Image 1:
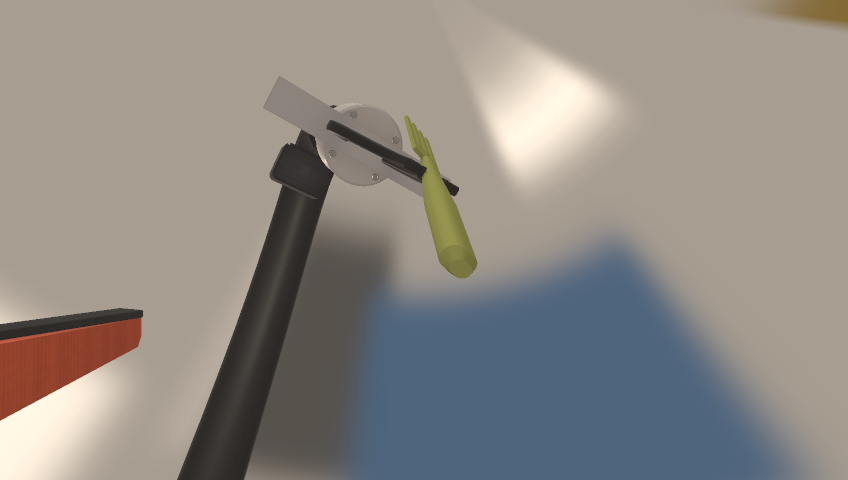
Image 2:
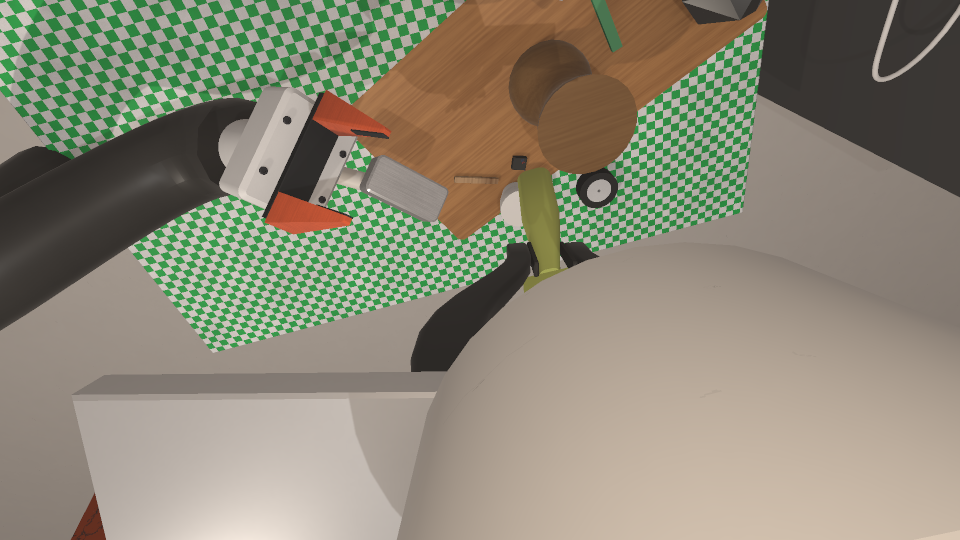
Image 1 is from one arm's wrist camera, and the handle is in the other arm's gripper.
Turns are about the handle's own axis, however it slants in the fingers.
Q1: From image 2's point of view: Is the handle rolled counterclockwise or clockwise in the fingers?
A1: Counterclockwise

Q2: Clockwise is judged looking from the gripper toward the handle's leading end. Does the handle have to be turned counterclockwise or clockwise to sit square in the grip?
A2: Clockwise

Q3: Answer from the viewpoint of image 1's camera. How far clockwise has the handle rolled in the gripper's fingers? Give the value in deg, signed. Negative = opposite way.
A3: +16

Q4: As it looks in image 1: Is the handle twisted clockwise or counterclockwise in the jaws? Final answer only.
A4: Clockwise
